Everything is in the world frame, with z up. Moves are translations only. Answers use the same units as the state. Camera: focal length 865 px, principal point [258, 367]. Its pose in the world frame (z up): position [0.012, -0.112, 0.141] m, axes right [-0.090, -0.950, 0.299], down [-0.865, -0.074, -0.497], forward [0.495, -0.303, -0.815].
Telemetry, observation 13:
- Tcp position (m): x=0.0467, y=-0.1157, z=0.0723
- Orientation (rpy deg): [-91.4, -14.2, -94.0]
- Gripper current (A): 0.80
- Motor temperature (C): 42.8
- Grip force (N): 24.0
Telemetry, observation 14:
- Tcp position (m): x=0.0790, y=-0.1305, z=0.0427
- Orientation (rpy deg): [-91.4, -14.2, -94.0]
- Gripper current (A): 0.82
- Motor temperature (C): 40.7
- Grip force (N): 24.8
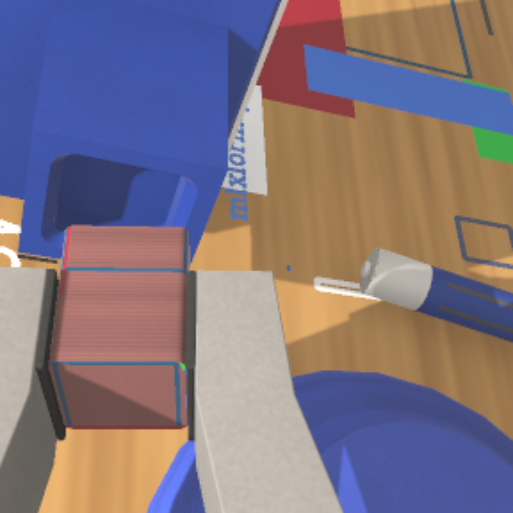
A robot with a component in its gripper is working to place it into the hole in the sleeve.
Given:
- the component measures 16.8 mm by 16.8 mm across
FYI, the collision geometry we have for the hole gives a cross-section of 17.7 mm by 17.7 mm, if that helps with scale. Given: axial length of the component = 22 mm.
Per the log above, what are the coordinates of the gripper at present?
x=0.0790, y=-0.1305, z=0.0427
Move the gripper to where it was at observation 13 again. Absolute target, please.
x=0.0467, y=-0.1157, z=0.0723
